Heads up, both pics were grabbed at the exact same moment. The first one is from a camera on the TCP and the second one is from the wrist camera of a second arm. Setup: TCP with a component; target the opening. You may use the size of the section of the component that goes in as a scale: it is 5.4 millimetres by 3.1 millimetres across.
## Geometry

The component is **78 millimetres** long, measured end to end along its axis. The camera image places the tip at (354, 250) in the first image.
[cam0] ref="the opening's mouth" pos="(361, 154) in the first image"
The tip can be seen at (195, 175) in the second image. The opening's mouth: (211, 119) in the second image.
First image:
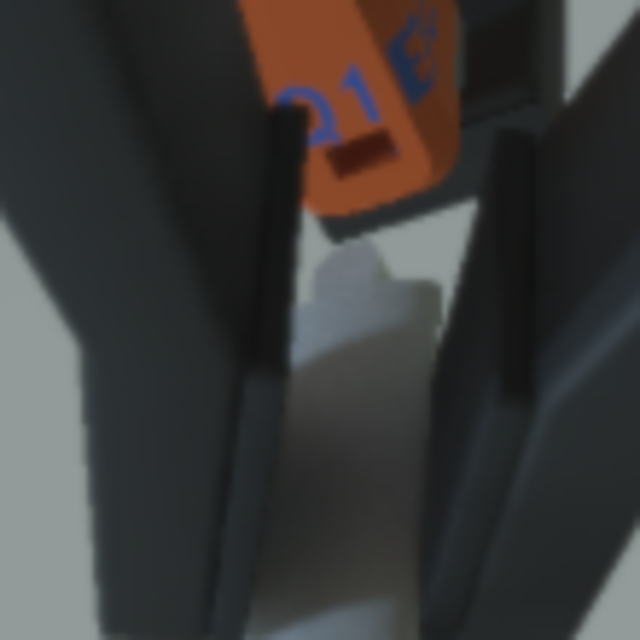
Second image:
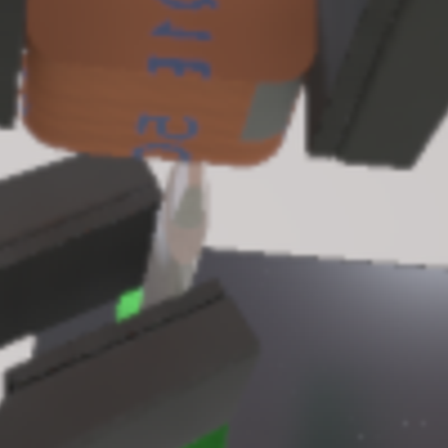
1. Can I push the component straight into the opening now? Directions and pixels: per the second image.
Yes. It's lined up and straight, so guide it straight in.
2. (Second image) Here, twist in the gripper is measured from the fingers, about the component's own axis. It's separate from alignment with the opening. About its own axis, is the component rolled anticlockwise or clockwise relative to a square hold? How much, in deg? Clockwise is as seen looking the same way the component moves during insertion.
Anticlockwise, 31°
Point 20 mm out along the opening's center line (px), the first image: (349, 342)
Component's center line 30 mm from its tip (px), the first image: (335, 559)
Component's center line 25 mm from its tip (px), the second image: (165, 284)
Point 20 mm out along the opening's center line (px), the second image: (184, 219)
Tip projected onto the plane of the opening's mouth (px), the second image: (210, 118)
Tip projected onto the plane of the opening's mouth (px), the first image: (361, 153)
